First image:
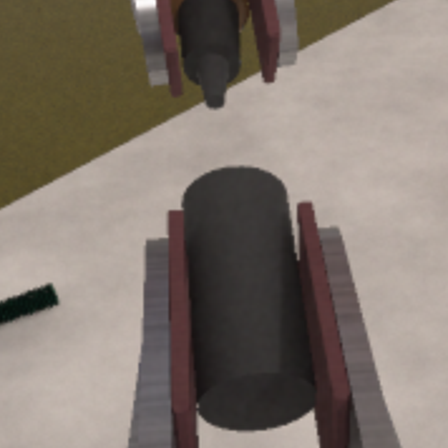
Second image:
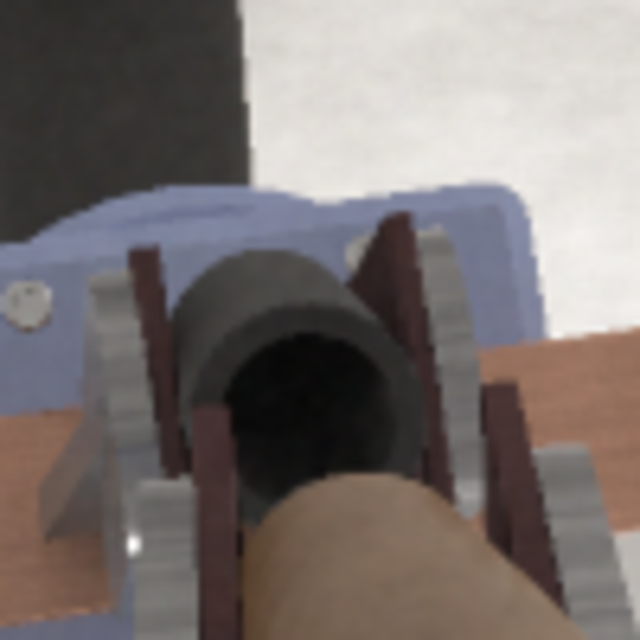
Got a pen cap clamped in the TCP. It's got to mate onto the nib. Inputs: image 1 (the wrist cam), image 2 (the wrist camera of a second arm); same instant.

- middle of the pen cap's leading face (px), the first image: (234,199)
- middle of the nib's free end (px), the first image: (215,102)
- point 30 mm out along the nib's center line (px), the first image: (228,262)
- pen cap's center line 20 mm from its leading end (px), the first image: (248,317)
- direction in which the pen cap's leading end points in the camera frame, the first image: [-0.13, -0.82, 0.56]
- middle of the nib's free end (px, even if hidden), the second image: (318,534)
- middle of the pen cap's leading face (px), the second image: (308,422)
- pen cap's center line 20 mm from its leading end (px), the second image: (281,374)
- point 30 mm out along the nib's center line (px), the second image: (268,459)
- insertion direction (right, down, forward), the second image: [0.16, 0.16, -0.97]
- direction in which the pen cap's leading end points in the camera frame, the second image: [0.14, 0.20, -0.97]
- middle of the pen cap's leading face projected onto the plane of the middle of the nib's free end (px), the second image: (338,457)
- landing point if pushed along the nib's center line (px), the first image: (227,122)
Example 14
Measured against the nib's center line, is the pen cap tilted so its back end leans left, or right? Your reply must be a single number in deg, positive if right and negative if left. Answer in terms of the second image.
1
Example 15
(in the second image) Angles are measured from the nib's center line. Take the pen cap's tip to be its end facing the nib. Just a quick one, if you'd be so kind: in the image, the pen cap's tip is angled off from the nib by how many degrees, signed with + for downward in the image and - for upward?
+2°
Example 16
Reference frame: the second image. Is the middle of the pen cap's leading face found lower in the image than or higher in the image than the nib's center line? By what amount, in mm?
4 mm higher
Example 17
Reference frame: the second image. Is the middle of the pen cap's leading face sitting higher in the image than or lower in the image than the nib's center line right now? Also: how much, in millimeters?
4 mm higher
